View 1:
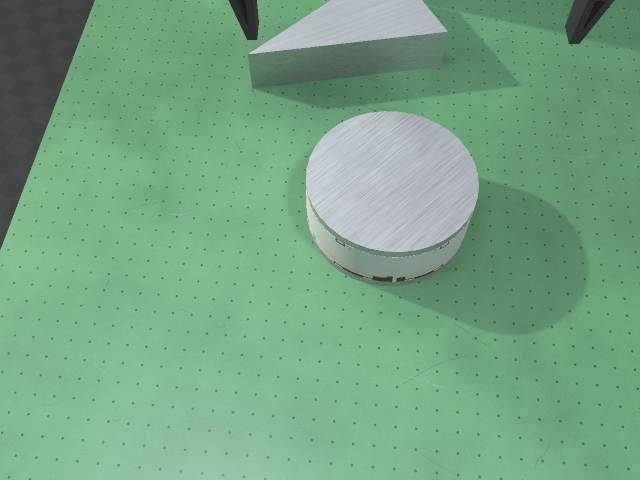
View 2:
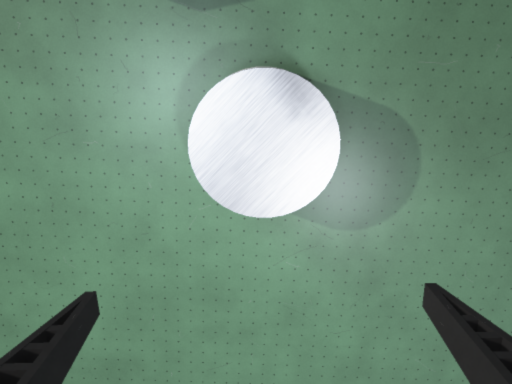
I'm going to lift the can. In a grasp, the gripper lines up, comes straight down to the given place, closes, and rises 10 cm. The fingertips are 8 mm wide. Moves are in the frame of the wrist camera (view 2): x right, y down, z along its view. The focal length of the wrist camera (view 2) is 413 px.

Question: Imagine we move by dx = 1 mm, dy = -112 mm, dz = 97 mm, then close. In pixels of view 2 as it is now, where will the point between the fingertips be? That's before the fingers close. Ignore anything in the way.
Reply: (261, 47)

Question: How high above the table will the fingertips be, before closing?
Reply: 22 mm

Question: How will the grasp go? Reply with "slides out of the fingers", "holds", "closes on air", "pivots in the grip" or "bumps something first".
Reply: closes on air
